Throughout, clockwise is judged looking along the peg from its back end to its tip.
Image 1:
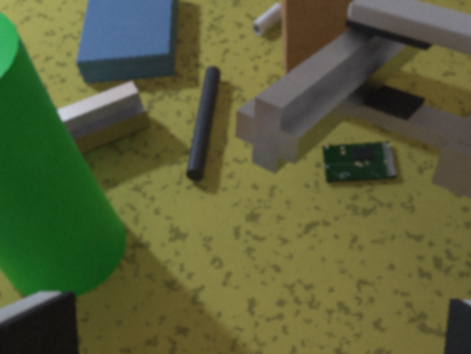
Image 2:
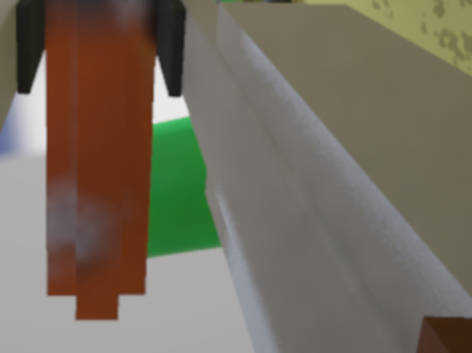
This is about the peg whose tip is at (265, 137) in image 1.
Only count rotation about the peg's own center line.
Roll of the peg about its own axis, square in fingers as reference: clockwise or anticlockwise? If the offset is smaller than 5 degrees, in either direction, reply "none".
none
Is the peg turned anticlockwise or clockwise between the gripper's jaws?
anticlockwise
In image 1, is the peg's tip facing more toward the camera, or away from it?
toward
